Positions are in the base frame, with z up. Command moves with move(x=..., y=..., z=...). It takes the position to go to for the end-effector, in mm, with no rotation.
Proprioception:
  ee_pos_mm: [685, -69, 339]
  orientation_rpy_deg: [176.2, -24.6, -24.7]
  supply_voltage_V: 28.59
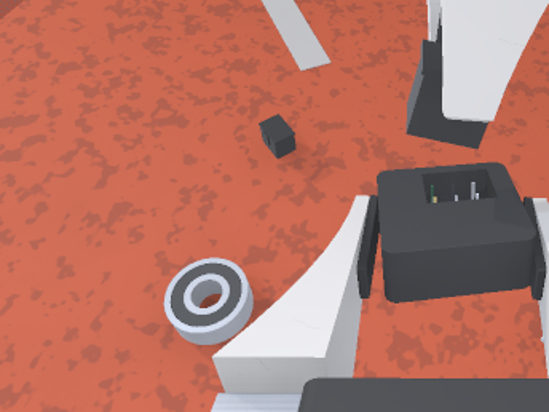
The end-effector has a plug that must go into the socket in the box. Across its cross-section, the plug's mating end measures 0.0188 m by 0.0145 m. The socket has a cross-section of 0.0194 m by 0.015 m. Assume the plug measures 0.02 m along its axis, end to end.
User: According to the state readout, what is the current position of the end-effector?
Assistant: [685, -69, 339]

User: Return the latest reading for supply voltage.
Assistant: 28.59 V
